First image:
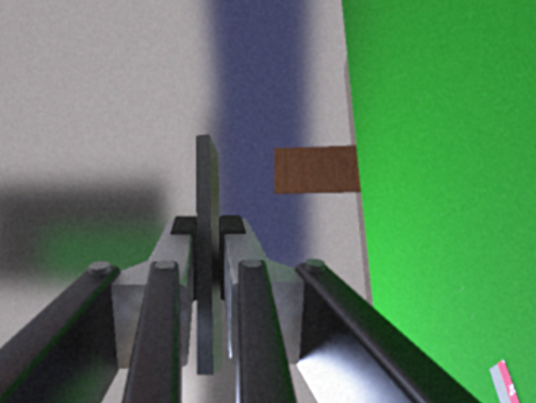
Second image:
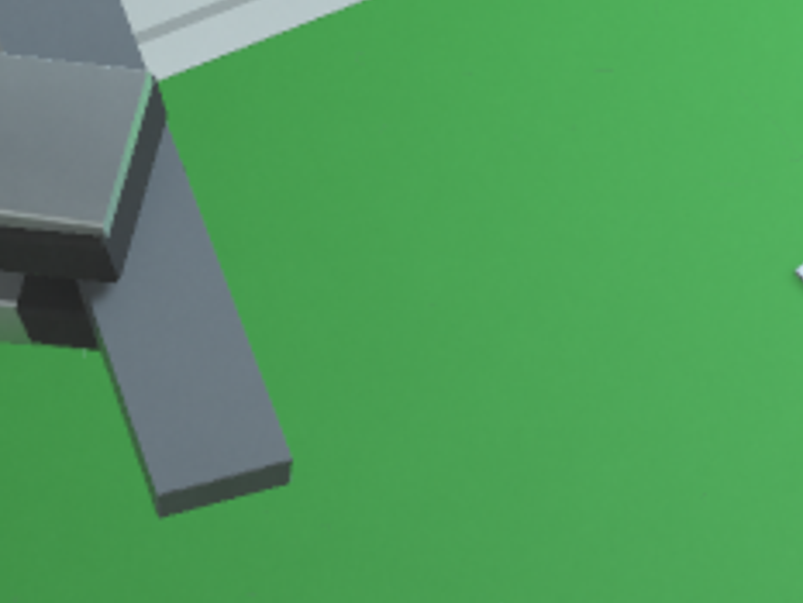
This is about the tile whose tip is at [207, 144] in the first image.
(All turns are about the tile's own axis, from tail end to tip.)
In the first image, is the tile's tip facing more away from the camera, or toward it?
away

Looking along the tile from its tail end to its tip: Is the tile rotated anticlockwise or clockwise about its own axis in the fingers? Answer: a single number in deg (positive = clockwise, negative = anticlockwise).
-12
